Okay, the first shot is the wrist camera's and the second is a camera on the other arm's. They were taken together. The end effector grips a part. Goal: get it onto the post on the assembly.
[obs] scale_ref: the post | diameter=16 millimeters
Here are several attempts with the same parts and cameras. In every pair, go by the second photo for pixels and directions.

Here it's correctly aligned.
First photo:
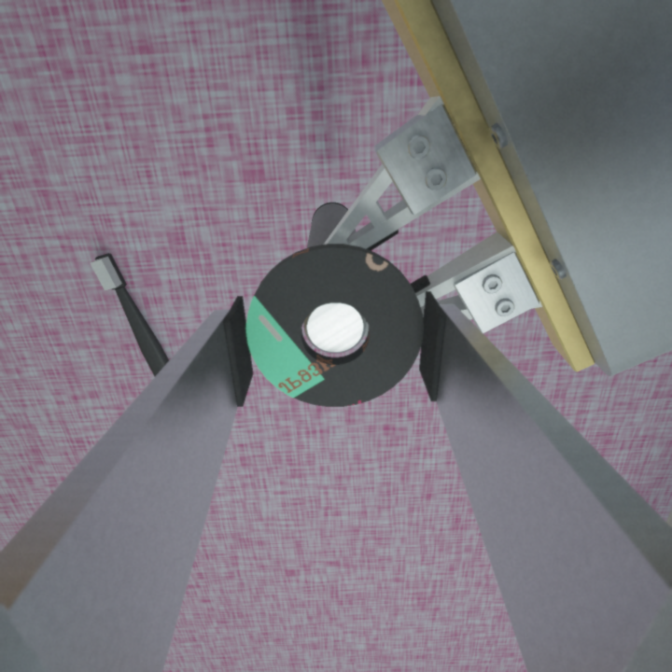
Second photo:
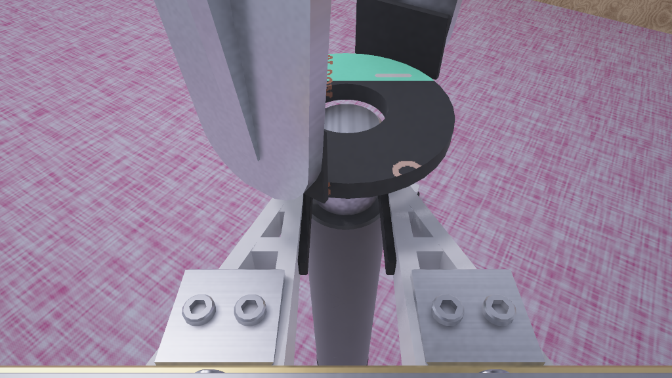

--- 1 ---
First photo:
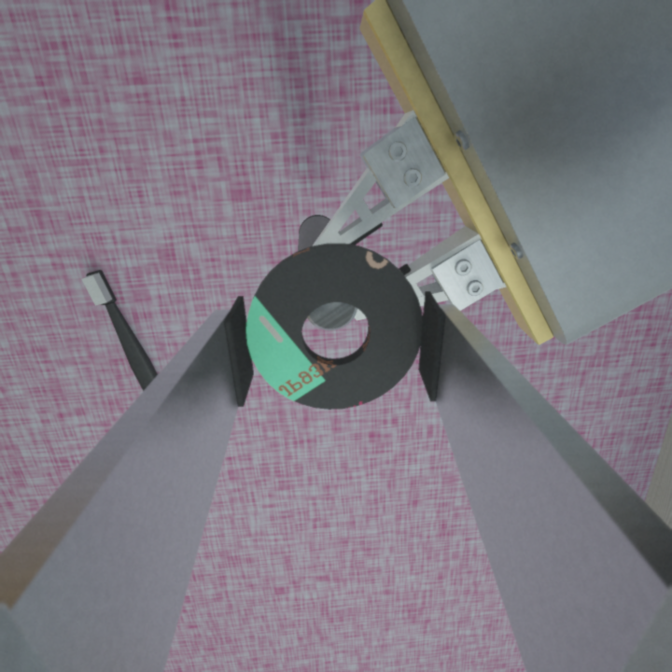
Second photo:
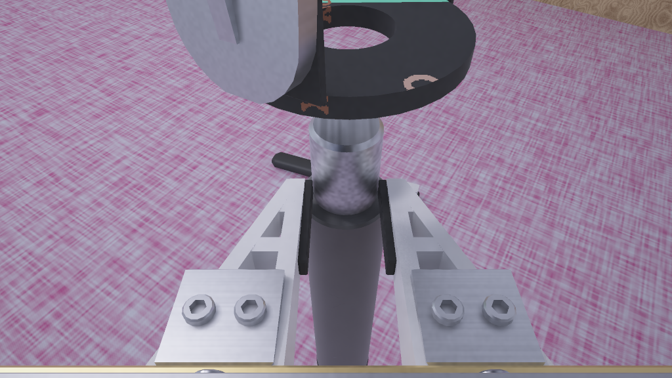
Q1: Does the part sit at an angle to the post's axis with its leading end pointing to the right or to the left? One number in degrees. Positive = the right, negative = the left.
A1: 0.5
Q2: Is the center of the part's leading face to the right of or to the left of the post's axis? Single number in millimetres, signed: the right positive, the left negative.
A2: 0.0
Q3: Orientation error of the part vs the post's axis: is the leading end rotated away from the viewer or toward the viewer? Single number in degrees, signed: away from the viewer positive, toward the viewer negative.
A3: -0.2
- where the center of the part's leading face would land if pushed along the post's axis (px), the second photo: (346, 123)

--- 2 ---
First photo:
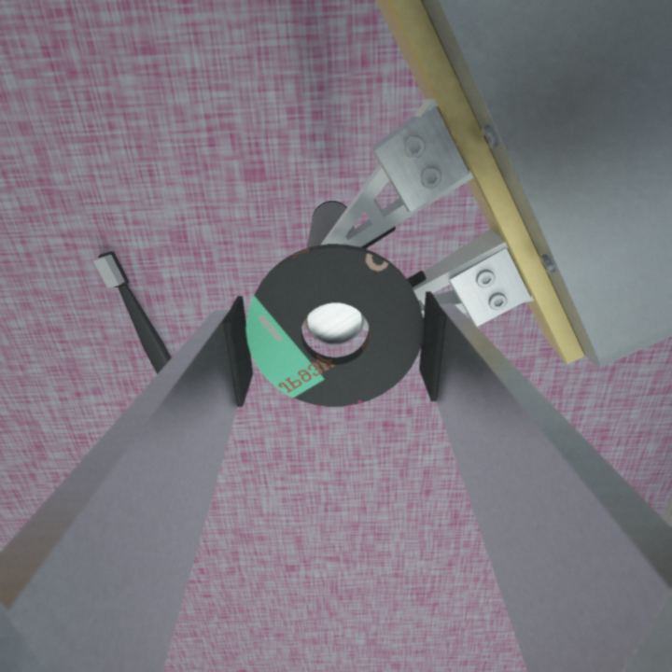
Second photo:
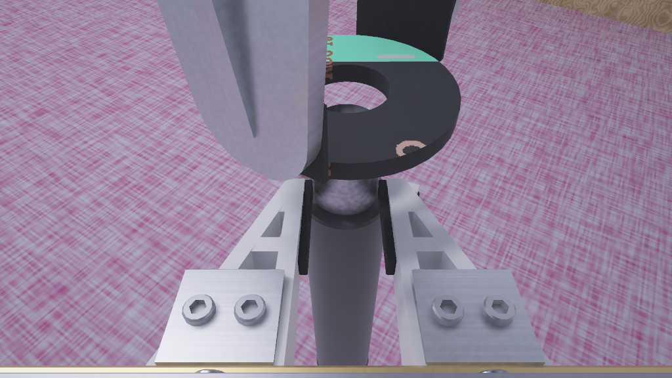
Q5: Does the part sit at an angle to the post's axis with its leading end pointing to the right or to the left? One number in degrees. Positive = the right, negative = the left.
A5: 0.2
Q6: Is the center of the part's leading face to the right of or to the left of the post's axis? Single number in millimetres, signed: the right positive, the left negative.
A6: 0.1
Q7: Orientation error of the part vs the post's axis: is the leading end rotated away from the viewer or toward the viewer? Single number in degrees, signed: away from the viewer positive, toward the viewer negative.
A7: -0.1
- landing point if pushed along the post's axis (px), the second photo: (346, 124)

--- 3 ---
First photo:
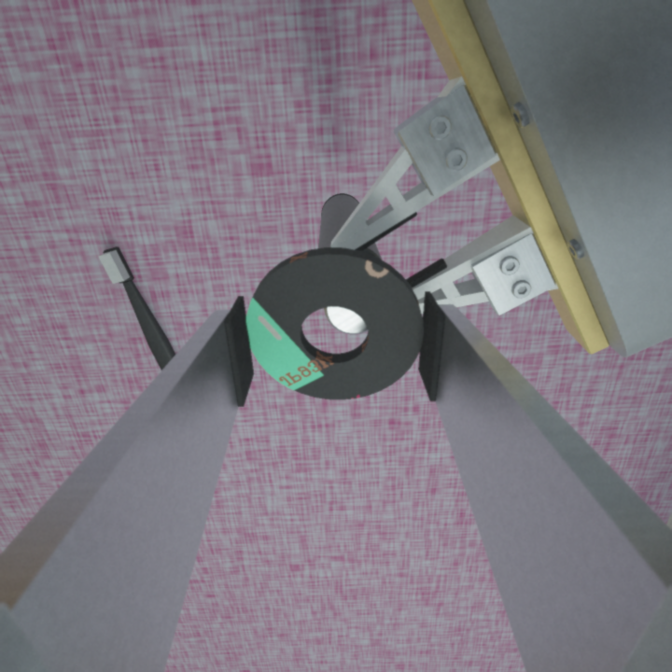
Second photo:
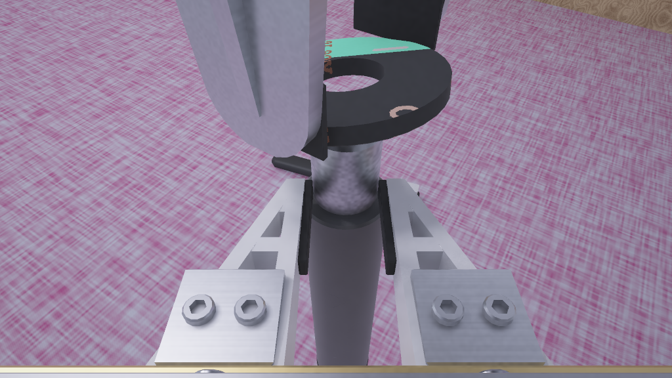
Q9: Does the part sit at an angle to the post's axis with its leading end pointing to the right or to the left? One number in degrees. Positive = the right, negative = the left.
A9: 5.5
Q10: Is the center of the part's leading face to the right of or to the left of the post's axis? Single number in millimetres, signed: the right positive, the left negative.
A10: -0.1
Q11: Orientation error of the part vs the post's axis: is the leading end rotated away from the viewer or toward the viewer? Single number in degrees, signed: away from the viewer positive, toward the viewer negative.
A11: -7.9
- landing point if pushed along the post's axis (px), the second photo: (346, 106)

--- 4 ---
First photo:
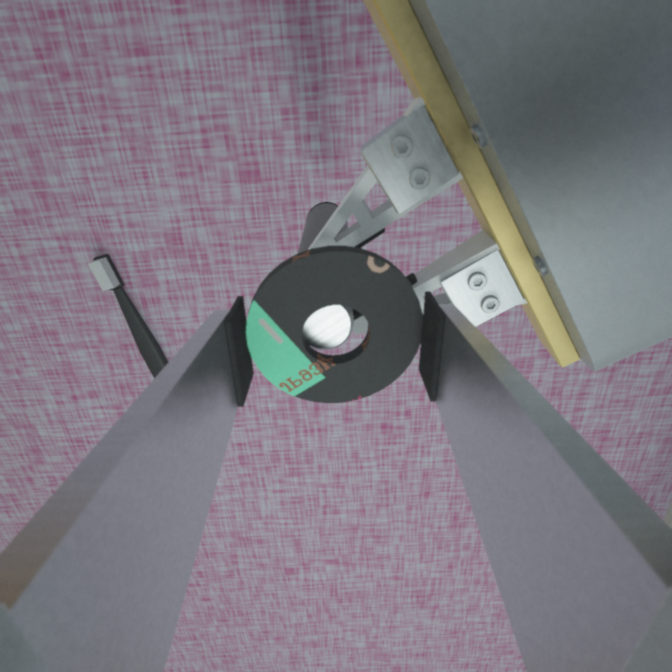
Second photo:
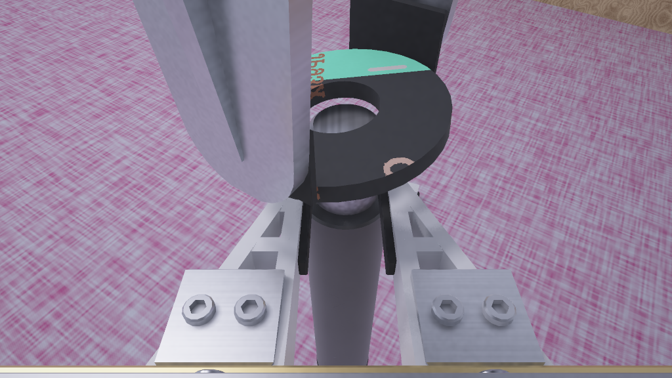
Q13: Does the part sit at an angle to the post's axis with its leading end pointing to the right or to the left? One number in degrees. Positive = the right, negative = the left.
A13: 6.3
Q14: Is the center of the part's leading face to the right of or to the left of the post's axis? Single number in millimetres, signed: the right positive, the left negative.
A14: -1.4
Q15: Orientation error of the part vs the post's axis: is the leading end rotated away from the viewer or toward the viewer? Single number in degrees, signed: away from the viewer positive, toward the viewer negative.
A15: 0.2
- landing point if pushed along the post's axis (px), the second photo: (339, 131)
